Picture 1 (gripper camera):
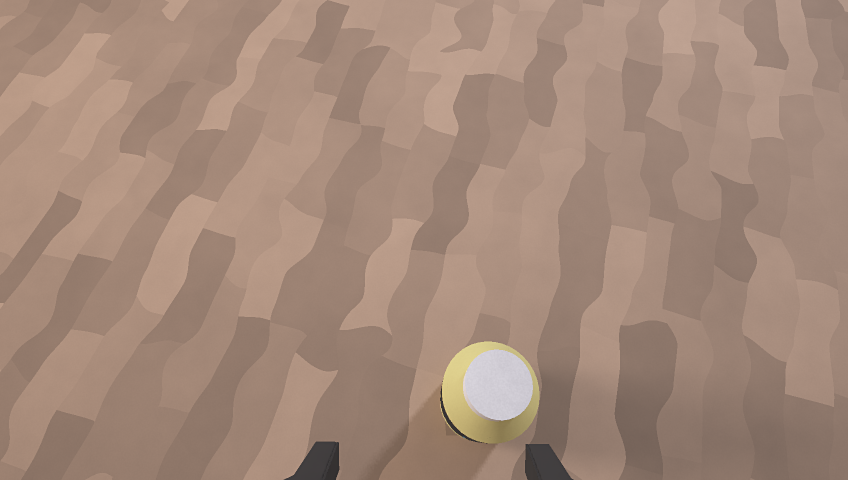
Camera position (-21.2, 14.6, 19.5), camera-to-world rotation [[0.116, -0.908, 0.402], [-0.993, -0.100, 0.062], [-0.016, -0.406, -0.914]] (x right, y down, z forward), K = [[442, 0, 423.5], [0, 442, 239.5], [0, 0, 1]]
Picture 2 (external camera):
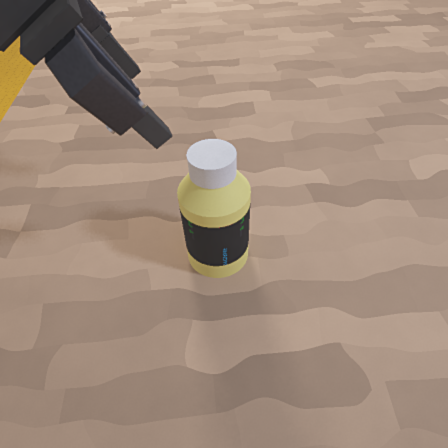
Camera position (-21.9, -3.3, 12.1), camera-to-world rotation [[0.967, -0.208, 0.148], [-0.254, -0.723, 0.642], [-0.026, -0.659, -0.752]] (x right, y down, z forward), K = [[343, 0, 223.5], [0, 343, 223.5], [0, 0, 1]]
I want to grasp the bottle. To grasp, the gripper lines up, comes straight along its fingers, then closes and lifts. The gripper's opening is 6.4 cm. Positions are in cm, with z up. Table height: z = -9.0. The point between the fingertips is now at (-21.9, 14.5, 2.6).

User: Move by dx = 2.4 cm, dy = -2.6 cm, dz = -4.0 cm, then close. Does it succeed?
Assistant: Yes.

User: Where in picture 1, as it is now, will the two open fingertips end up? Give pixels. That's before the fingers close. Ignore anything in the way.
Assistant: (423, 399) and (567, 400)

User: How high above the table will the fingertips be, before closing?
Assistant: 7.5 cm

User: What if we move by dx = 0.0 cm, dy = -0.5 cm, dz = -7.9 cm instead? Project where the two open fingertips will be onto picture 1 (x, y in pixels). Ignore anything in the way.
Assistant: (377, 450) and (504, 452)

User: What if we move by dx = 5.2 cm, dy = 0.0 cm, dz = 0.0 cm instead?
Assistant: (364, 308) and (528, 309)

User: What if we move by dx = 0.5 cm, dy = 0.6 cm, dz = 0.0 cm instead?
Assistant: (325, 438) and (509, 440)
